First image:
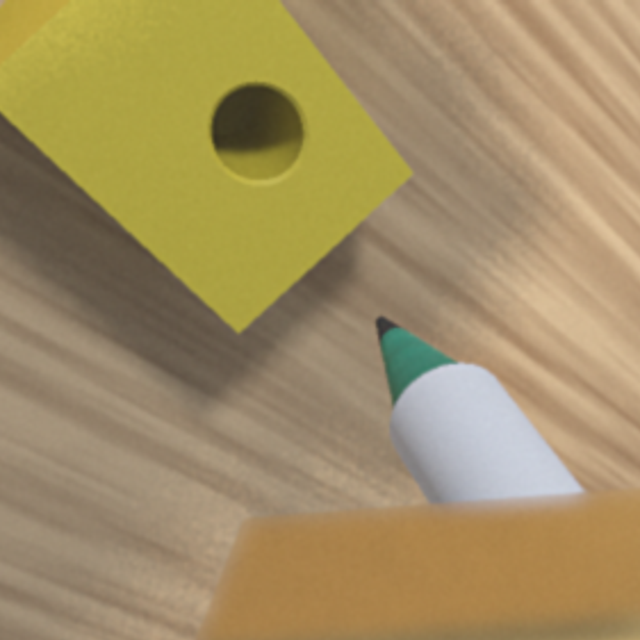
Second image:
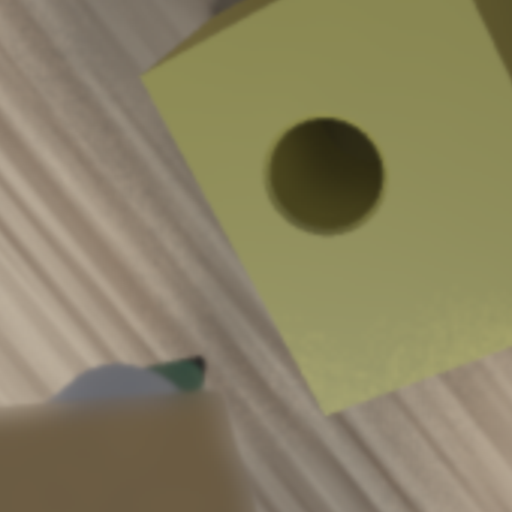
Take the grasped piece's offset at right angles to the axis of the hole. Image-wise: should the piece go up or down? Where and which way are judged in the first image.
Up
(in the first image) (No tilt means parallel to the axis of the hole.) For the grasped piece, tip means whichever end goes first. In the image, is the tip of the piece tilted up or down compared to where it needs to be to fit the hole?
up
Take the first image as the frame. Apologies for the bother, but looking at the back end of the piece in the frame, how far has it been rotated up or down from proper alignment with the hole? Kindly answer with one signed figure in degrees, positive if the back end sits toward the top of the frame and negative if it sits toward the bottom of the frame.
-7°
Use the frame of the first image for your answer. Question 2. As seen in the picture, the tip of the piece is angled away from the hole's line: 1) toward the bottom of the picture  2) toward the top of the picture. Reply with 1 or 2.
2
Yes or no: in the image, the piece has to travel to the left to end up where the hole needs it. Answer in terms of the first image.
No
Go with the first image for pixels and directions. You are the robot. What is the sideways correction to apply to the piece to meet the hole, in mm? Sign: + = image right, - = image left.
+4 mm
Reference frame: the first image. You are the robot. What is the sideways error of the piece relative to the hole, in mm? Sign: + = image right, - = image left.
-4 mm
